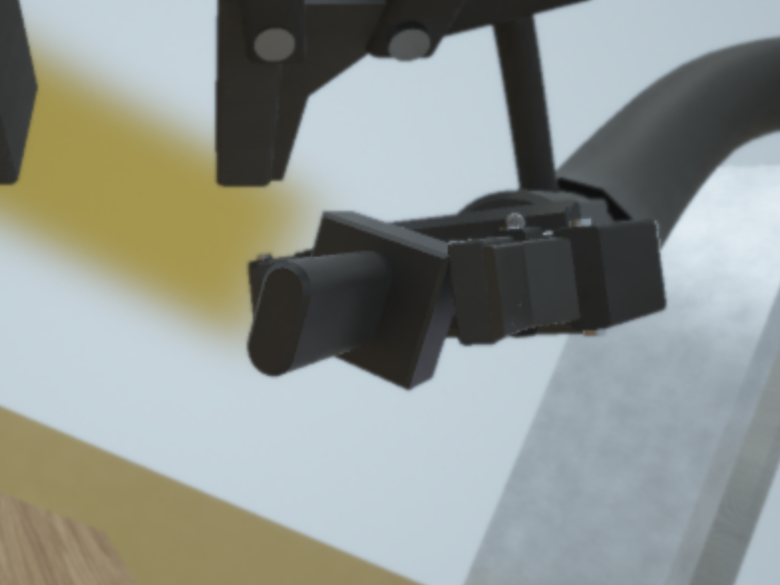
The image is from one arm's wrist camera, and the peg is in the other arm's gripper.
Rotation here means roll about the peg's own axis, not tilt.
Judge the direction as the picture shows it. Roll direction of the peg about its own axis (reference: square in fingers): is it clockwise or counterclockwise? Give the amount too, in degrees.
24° clockwise
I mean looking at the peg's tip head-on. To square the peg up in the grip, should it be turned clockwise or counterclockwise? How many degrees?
24° counterclockwise
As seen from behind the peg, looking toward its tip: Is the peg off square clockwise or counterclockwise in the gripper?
Counterclockwise
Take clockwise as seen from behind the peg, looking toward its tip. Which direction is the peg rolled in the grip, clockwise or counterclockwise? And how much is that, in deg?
24° counterclockwise
